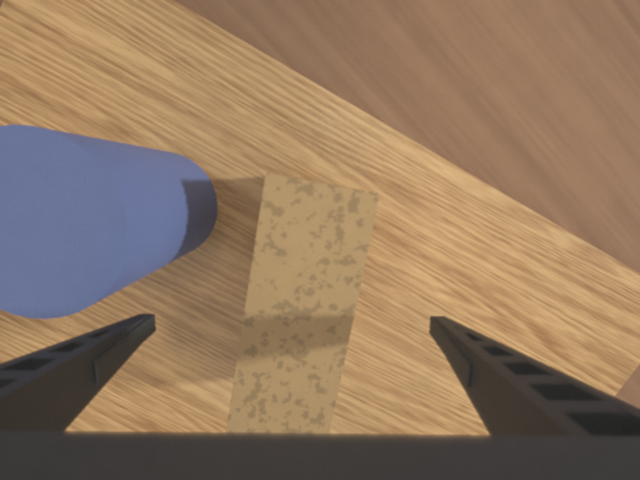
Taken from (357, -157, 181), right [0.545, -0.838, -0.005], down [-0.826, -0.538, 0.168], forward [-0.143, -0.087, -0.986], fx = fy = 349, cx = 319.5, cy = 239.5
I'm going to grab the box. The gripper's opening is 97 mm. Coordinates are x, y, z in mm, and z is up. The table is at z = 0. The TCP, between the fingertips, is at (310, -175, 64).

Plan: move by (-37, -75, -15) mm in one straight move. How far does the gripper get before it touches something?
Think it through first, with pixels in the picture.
Path of the gripper's tip: (292, 323) to (397, 467)
Height above the table: 64 mm to 49 mm
After 46 mm, a finger hits the box at (228, 422).
Answer: About 46 mm

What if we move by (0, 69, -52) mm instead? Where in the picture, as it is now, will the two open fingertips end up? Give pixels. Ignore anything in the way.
(80, 205) and (280, 206)

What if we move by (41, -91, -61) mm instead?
(397, 303) and (579, 305)

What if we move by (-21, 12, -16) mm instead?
(122, 331) and (362, 333)

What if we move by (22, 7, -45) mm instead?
(209, 240) and (415, 241)

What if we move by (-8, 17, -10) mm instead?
(120, 305) and (373, 307)

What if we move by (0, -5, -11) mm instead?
(180, 318) and (431, 320)

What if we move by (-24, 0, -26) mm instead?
(156, 342) and (378, 344)
